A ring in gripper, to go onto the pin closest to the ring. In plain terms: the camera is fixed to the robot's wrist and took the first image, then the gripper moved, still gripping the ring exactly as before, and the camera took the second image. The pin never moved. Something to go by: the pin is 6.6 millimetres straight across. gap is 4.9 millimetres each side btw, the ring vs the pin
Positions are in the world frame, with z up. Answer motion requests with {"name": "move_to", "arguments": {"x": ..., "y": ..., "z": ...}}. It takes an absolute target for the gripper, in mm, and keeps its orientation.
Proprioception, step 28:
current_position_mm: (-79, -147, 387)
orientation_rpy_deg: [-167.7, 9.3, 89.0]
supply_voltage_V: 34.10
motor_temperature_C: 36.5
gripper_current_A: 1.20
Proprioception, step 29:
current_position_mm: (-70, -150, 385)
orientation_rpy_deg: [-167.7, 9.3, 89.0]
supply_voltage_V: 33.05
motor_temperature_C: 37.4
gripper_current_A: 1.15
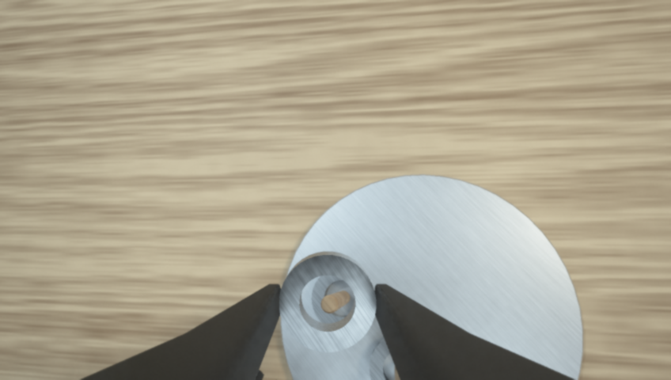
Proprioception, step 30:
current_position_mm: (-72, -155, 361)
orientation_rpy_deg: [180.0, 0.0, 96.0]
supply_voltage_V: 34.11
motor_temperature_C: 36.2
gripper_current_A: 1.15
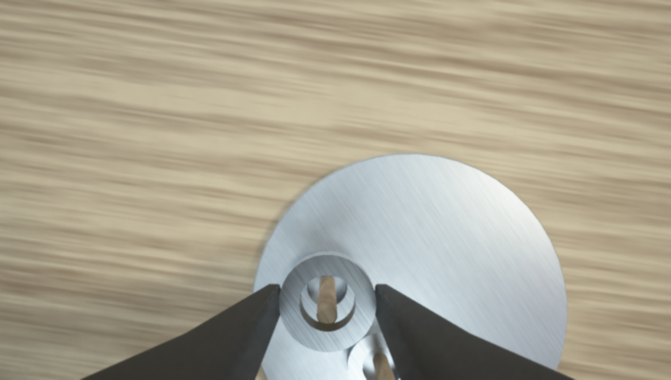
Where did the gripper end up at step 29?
(-70, -150, 385)
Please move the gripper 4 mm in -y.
{"name": "move_to", "arguments": {"x": -72, "y": -159, "z": 361}}
